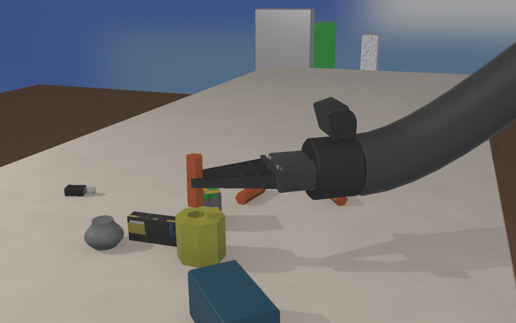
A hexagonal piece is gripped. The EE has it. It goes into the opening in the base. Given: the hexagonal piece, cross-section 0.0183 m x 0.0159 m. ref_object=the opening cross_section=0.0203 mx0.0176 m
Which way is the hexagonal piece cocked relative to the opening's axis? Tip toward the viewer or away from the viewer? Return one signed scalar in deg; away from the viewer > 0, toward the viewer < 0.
0
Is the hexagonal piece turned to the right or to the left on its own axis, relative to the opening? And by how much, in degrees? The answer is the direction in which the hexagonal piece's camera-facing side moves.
Unclear from this view: somewhere between 8 deg left and 19 deg right. I'd look again from closer, or from another side.
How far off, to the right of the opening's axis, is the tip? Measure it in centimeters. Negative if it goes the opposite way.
-0.05
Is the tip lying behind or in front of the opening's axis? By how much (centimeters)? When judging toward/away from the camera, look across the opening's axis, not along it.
Can't tell exactly from this view: somewhere between 0.70 cm in front and 0.40 cm behind. I'd look again from closer, or from another side.
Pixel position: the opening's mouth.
(196, 214)
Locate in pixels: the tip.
(195, 204)
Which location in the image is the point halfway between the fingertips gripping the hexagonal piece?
(190, 179)
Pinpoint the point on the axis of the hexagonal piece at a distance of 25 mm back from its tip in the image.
(194, 182)
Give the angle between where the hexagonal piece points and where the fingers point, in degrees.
88
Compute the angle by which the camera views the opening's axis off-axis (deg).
66
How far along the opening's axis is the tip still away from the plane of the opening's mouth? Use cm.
1.22 cm
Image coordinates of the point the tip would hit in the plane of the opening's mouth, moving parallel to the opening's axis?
(195, 214)
